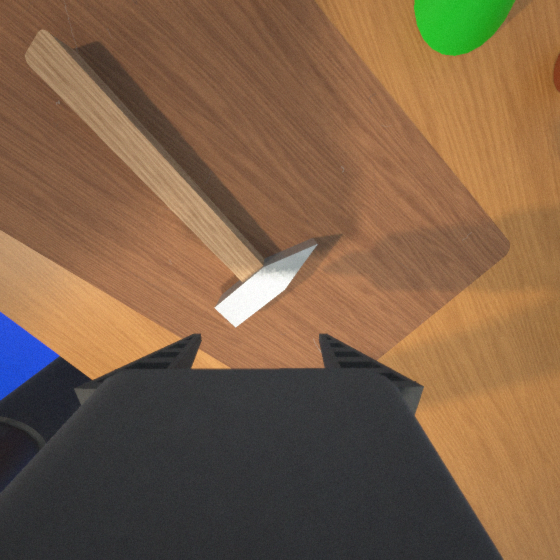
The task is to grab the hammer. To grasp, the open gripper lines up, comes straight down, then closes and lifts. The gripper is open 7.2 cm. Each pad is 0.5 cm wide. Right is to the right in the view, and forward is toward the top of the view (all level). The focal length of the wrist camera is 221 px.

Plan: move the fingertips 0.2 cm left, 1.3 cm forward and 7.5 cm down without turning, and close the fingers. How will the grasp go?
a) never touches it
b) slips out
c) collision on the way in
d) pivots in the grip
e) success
b

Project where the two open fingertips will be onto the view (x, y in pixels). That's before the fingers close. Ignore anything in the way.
[223, 274] and [302, 274]

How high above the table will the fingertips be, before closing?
1.7 cm

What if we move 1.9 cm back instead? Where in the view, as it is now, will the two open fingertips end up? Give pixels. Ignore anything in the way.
[205, 361] and [317, 361]

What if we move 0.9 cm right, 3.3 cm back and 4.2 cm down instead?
[232, 339] and [317, 339]
